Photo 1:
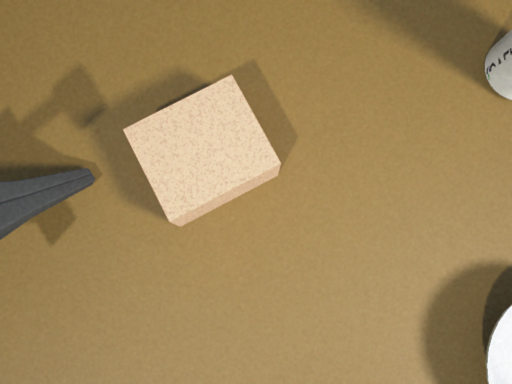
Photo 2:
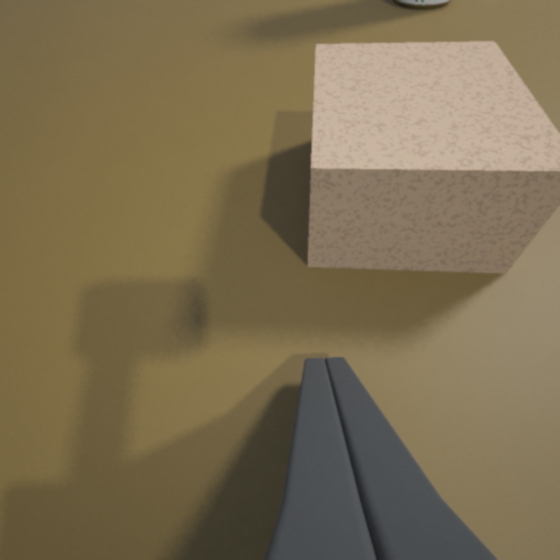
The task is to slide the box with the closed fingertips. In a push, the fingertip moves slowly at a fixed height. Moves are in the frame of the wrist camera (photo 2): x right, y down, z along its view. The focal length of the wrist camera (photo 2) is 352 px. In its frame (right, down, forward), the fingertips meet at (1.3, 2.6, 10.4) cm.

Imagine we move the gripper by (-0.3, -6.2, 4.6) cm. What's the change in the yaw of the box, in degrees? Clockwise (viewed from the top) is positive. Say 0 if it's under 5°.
26

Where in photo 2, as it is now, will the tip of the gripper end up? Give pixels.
(302, 195)

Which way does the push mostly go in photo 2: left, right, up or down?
up

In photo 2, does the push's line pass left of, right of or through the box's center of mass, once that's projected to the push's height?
Left of it

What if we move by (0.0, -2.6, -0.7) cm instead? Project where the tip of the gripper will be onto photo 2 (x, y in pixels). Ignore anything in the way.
(327, 280)
